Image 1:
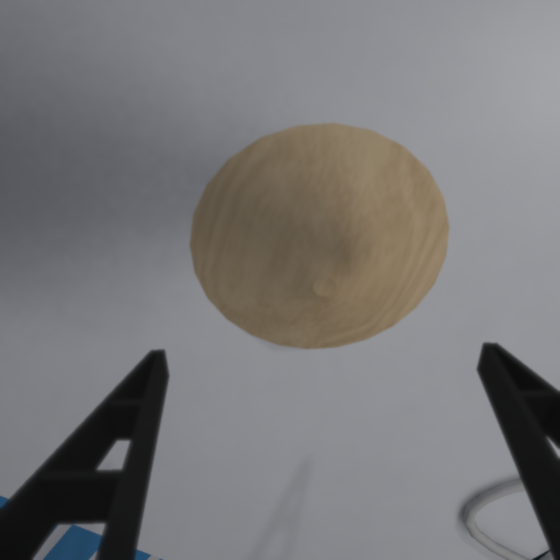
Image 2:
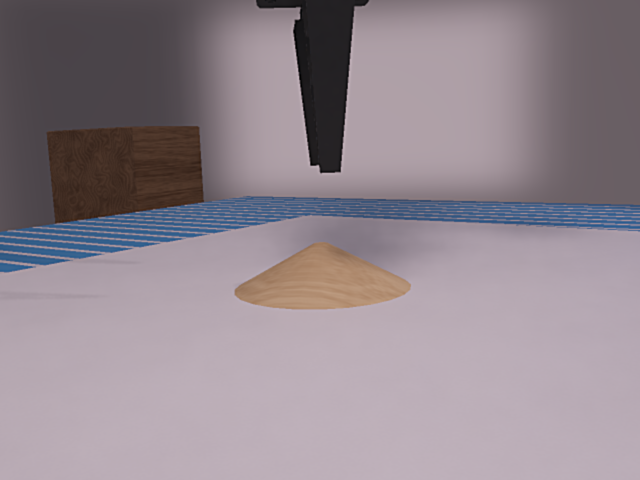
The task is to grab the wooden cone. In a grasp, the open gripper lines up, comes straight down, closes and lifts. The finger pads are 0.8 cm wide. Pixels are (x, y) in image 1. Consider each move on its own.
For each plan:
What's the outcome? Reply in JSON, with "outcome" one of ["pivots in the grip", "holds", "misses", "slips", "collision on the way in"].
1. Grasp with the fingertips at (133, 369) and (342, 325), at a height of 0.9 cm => {"outcome": "collision on the way in"}
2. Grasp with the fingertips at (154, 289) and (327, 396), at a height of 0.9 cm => {"outcome": "misses"}
